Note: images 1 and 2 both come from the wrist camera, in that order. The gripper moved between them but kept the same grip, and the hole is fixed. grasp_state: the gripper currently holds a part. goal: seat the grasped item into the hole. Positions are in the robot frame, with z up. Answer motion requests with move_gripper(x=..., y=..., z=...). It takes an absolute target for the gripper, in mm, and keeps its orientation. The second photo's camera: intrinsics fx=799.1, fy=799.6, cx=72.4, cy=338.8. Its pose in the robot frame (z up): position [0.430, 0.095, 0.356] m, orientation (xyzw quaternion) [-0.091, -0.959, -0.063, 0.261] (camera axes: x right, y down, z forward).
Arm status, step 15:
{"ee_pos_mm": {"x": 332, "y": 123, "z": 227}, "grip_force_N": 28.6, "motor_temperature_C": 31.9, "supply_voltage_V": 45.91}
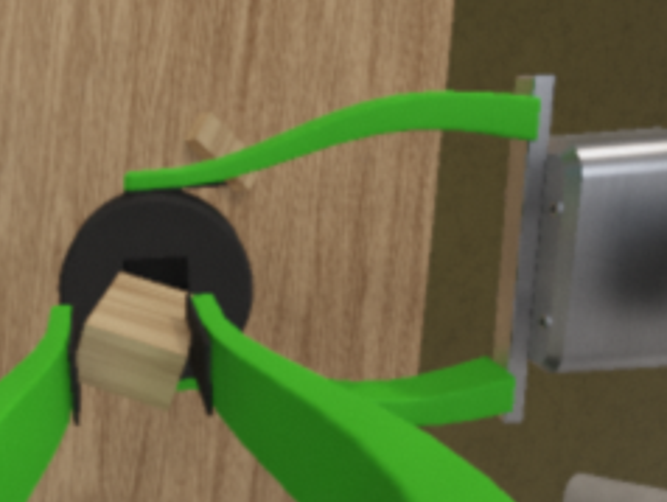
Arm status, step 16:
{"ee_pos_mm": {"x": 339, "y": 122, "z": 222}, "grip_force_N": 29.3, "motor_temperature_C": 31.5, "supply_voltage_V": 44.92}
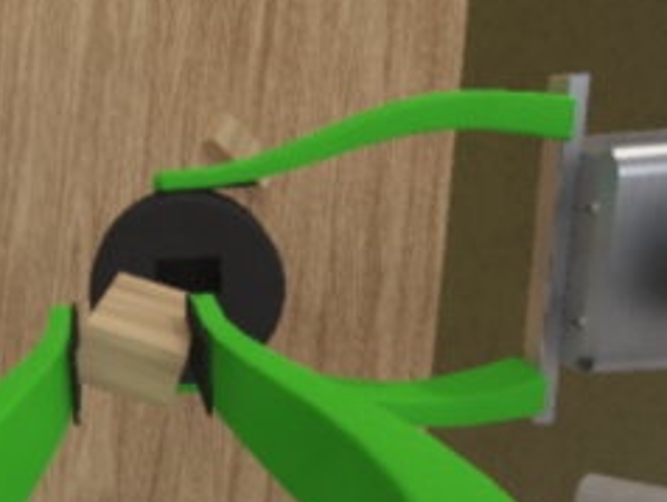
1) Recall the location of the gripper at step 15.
{"x": 332, "y": 123, "z": 227}
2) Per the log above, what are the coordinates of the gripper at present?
{"x": 339, "y": 122, "z": 222}
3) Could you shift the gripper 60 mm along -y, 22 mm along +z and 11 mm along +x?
move_gripper(x=350, y=62, z=244)
